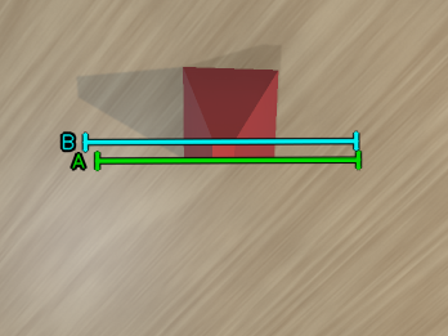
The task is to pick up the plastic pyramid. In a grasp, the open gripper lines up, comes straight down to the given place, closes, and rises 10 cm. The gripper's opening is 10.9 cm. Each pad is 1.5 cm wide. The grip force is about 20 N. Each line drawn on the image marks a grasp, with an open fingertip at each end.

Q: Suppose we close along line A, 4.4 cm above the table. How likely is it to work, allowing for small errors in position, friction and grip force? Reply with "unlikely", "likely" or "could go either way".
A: likely
